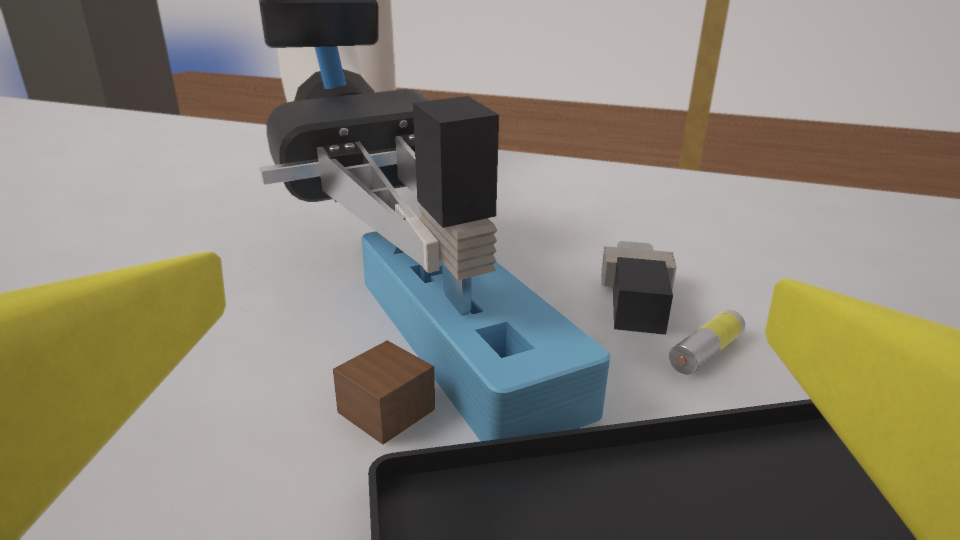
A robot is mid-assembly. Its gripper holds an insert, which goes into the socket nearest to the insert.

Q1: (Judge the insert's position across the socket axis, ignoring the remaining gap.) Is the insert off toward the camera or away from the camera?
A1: toward the camera
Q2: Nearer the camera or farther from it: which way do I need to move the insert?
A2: Farther from it.
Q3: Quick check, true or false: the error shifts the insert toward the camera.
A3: True
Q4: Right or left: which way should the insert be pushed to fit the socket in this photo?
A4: It should be pushed to the right.
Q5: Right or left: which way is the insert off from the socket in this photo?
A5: It's off to the left.
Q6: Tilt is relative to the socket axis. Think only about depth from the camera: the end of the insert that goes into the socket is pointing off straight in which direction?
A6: Away from the camera
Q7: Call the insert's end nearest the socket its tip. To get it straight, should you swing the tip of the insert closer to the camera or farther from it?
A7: closer
